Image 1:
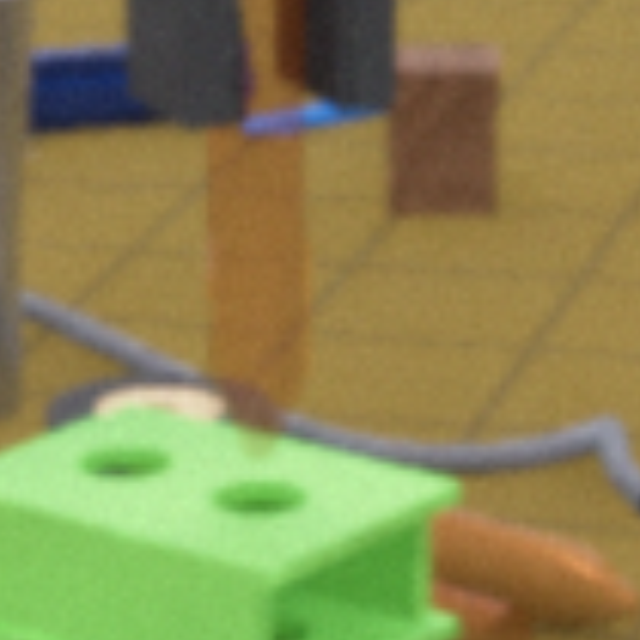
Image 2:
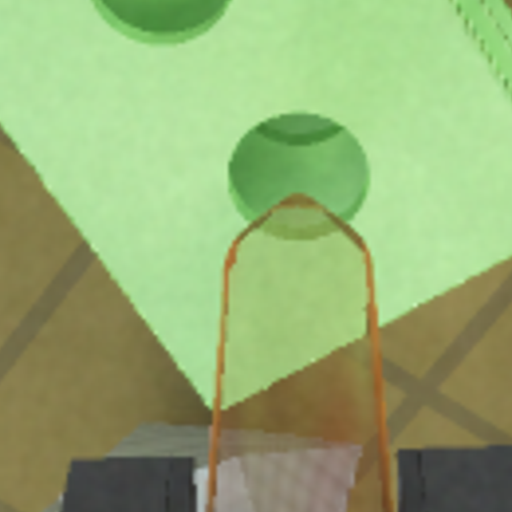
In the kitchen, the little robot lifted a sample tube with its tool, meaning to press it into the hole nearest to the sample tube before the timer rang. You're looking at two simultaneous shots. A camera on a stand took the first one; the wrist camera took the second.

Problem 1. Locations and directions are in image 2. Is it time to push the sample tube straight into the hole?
Yes. It's lined up and straight, so slide it straight in.
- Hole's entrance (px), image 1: [259, 497]
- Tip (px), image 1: [259, 456]
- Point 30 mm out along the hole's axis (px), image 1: [257, 275]
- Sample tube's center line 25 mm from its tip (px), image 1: [257, 270]
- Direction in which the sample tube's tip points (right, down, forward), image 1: [0.02, 0.90, 0.43]
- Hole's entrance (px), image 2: [298, 177]
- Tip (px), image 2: [298, 208]
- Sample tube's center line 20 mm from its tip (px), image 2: [298, 334]
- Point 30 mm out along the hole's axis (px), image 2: [298, 367]
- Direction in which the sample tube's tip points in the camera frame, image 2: [-0.02, -0.30, 0.95]
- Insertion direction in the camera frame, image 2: [-0.01, -0.31, 0.95]
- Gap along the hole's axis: 6 mm
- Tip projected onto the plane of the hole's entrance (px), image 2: [298, 177]
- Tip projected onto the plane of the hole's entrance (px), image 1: [259, 497]
